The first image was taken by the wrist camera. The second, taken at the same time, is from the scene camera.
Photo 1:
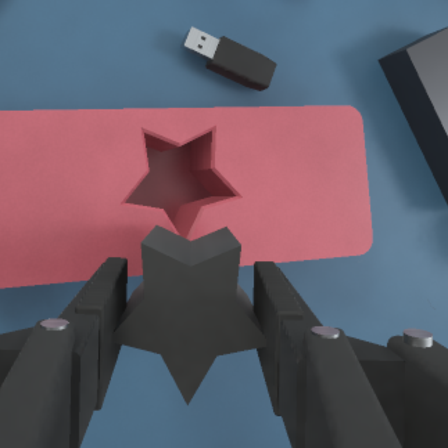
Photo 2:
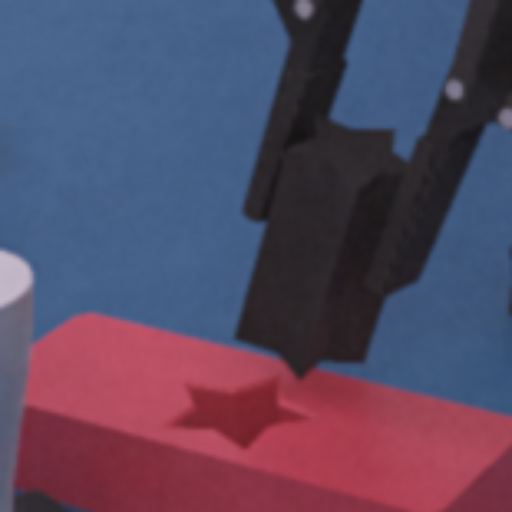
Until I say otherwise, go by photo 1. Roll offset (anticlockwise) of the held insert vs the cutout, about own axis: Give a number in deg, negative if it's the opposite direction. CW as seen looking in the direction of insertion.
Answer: -4
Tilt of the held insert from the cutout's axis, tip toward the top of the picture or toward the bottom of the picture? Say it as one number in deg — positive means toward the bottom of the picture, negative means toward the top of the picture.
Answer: -4
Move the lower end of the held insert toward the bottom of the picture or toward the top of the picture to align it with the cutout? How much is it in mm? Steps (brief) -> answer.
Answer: Tip at (190, 274), cutout at (181, 180)
Gap along the axis ≈ 7.5 mm
Pushed straight in, it lands at (183, 271)
Its miss has a component of 89.7 px toward the bottom of the picture
Scale that way ≈ 3.13 px/mm
Offset = 89.7 / 3.13 = 28.7 mm
Answer: up, 28.7 mm
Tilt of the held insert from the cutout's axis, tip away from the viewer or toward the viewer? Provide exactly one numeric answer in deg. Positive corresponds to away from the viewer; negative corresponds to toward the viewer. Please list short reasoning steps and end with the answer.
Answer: Tip at (190, 274)
50 mm back along its center line: (189, 306)
If it were straight, that would be at (252, 301)
The difference has a component of 58.0 px toward the viewer
At about 4.11 px/mm, that's 58.0 / 4.11 = 14.1 mm
Its back end leans asin(14.1 / 50) = 16° that way, so its tip points away from the viewer
Answer: 16
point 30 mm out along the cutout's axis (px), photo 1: (211, 177)
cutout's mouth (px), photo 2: (238, 409)
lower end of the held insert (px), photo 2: (298, 339)
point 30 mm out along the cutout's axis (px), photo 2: (235, 304)
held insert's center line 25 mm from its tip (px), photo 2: (321, 261)
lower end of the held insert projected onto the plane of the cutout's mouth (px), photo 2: (298, 364)
